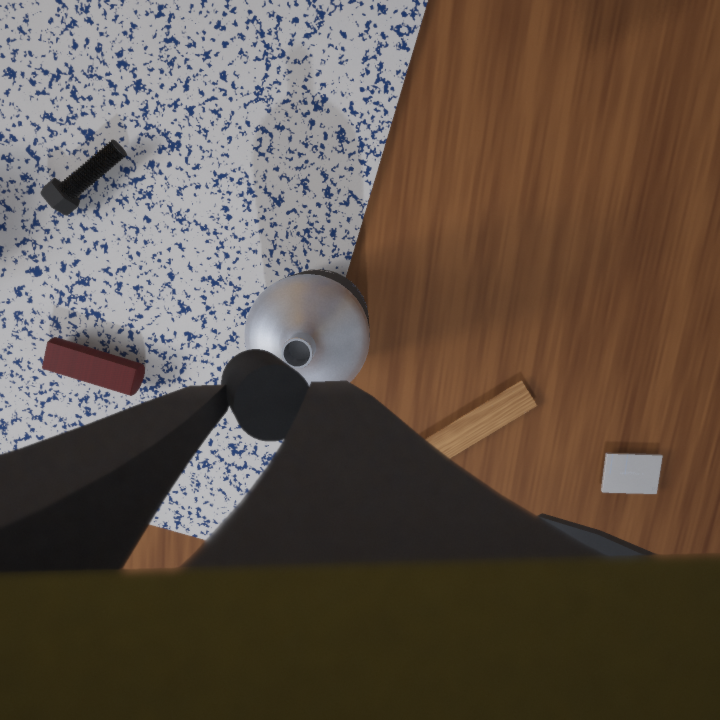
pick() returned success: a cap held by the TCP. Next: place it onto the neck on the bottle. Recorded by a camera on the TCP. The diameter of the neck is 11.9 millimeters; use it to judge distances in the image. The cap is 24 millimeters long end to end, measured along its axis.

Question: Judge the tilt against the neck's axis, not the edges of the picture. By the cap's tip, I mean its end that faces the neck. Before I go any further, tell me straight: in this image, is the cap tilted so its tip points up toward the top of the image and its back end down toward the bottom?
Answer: No
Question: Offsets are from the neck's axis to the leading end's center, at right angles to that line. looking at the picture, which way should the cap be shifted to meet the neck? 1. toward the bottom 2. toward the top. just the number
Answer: 1
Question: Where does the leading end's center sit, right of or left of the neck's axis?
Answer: left
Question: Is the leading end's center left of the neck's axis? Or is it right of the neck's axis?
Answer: left
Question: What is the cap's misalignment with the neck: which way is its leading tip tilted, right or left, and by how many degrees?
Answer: Left, 21 degrees
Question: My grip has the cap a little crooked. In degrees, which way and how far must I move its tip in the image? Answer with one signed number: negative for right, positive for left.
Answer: -21°
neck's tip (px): (296, 353)
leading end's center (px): (254, 381)
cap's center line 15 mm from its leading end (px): (265, 394)
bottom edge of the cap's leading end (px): (256, 413)
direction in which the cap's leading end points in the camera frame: [-0.35, -0.16, 0.92]
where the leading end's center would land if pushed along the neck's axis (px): (287, 341)
